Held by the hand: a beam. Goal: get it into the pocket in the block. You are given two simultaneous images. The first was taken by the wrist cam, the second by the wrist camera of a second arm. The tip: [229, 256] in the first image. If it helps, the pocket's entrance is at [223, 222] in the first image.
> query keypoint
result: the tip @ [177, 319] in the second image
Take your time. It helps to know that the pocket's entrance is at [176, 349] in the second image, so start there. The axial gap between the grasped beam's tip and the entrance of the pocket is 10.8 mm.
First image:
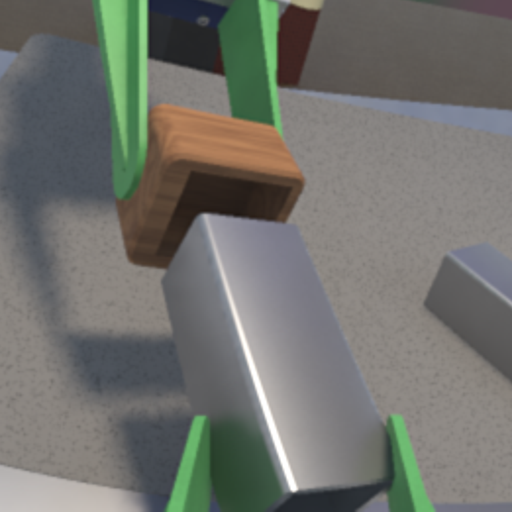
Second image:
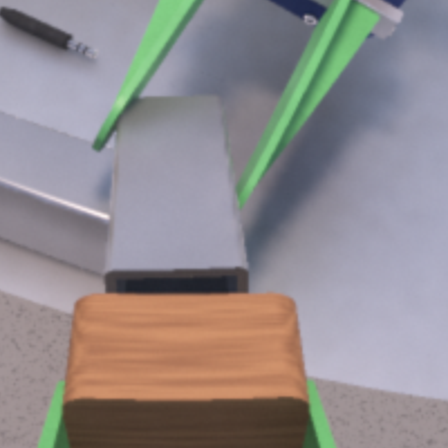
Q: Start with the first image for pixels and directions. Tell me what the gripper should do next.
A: Tilt the beam's back end 3° to the right and 6° toward the viewer, pivoting on its tip. Shift the beam 2.1 mm to the right and 2.5 mm toward the viewer. Then guide it straight in.

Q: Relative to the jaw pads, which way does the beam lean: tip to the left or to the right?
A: Left

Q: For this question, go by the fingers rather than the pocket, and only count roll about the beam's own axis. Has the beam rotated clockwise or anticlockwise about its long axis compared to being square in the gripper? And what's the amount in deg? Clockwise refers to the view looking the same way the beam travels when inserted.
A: 28° clockwise
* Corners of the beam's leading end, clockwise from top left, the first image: [198, 212], [301, 225], [255, 292], [158, 284]
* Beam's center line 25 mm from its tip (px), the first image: [253, 331]
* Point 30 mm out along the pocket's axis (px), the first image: [254, 298]
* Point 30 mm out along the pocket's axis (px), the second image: [176, 247]
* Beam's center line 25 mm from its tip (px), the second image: [175, 247]
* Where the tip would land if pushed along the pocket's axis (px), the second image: [177, 358]
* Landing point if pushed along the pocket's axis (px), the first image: [219, 230]

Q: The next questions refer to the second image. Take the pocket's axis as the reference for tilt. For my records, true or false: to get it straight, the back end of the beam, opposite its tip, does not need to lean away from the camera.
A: True

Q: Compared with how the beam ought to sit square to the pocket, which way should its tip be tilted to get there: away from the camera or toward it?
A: Away from the camera
